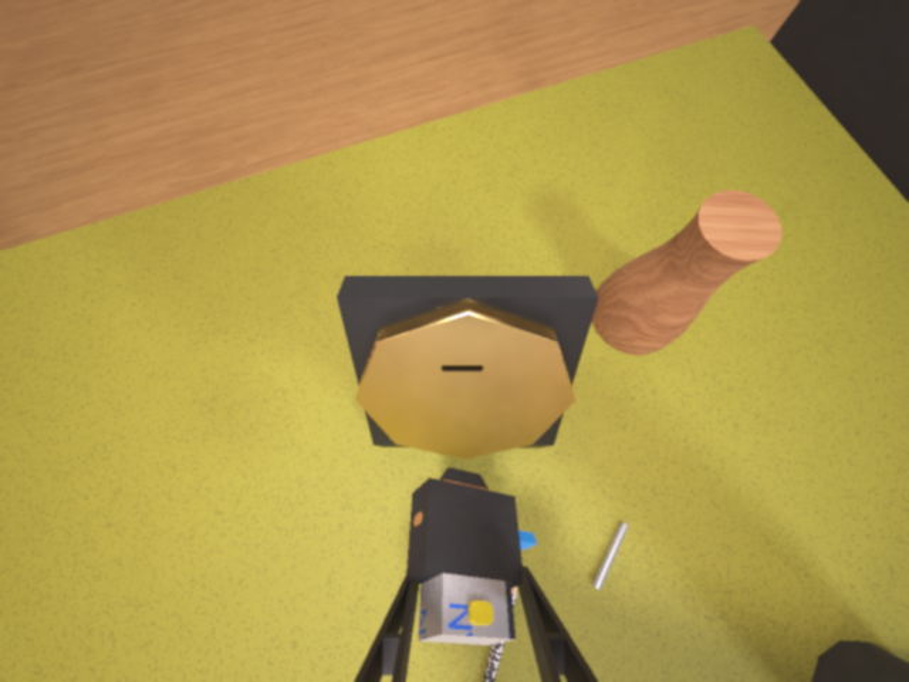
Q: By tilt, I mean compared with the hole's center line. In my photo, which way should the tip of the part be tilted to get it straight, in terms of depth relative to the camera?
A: Away from the camera
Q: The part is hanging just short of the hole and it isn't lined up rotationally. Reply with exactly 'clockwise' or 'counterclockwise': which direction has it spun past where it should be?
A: clockwise
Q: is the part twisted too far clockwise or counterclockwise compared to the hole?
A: clockwise
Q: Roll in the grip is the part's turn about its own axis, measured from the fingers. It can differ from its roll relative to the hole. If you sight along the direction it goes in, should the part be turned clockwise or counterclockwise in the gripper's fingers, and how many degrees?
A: Counterclockwise, 28 degrees
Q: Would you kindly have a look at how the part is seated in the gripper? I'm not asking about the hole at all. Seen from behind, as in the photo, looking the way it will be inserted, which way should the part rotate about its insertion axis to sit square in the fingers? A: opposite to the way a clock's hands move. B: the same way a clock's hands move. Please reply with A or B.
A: A
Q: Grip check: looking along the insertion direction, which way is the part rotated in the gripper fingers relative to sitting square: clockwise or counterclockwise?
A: Clockwise
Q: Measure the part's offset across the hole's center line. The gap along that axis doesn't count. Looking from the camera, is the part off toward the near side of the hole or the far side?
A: Near side
